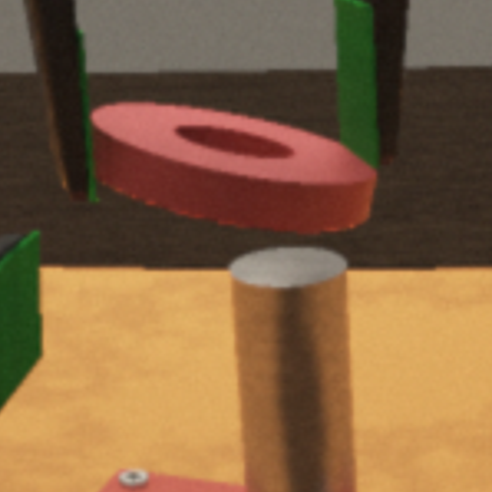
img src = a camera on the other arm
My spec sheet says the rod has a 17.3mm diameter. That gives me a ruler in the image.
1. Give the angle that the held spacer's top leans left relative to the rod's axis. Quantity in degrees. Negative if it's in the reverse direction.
-14
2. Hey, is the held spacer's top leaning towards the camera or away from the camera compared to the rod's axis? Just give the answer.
away
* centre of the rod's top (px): [288, 266]
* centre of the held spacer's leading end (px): [225, 187]
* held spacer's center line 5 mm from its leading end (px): [232, 154]
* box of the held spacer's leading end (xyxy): [83, 147, 366, 232]
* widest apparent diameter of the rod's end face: 117 px
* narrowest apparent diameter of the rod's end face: 39 px
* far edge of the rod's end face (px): [285, 247]
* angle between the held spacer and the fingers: 14 degrees
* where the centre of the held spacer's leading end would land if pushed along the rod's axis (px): [231, 269]
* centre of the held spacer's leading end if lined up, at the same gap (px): [283, 184]
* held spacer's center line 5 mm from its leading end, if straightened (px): [223, 153]
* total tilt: 14 degrees
